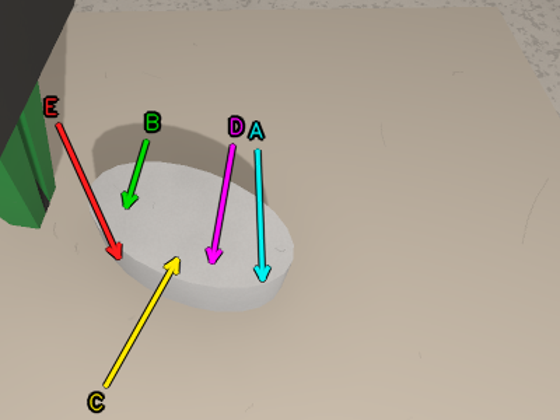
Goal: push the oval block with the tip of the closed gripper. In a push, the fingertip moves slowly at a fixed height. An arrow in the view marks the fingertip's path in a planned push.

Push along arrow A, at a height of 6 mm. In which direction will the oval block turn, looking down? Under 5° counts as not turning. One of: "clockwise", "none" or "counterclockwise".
clockwise
